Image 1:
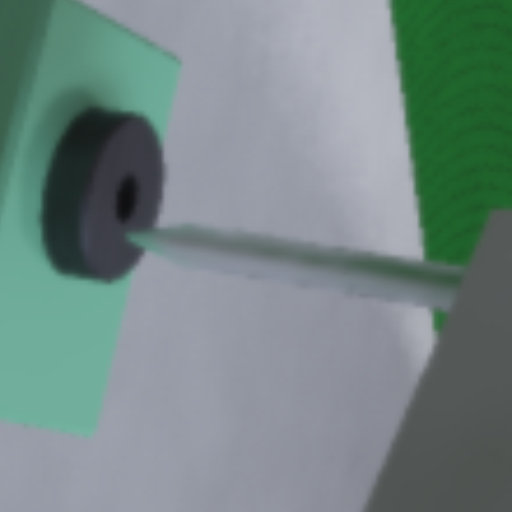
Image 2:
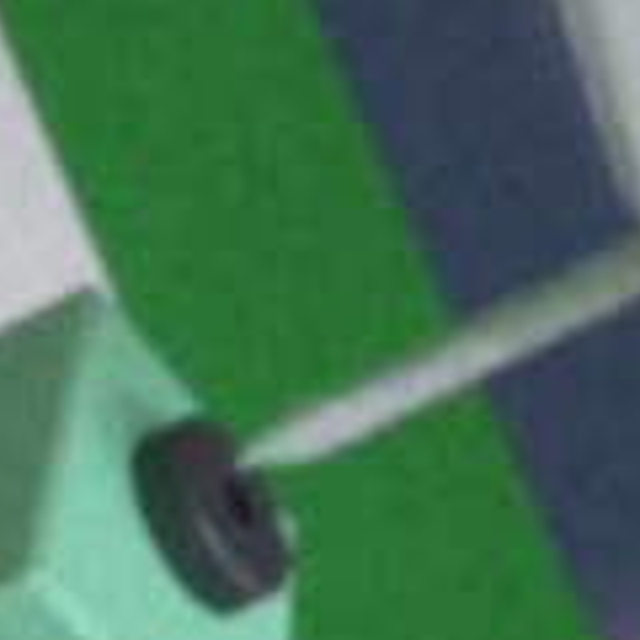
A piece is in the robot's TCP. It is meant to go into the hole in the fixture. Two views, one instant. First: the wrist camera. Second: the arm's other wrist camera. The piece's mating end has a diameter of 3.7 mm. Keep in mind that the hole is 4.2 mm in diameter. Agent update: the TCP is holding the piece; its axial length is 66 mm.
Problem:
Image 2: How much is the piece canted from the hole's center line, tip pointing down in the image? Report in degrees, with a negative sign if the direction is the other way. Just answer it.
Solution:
0
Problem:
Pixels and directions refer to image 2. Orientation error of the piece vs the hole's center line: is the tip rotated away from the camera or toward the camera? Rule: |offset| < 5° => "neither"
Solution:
neither
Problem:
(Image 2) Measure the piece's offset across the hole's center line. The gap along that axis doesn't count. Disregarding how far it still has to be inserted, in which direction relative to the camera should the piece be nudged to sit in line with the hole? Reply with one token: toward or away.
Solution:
away
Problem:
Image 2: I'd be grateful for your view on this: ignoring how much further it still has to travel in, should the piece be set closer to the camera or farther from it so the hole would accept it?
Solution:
farther
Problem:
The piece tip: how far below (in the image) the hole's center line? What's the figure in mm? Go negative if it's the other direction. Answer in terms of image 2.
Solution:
-2
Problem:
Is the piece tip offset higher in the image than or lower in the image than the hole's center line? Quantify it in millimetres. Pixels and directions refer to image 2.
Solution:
2 mm higher
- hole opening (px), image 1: (126, 198)
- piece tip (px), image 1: (127, 235)
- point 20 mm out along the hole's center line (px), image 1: (338, 231)
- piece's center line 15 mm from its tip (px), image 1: (290, 262)
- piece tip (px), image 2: (236, 465)
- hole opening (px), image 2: (237, 502)
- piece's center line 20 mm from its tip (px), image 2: (487, 340)
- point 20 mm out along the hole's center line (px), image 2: (477, 384)
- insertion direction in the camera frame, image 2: [-0.89, 0.42, 0.17]
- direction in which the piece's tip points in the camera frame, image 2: [-0.89, 0.42, 0.17]
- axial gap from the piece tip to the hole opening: 3 mm
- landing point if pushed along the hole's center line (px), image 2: (196, 485)
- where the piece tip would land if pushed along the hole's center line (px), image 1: (92, 230)
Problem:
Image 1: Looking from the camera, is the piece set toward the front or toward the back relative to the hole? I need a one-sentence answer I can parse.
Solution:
It is set toward the front.
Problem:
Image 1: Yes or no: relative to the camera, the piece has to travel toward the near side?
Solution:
No
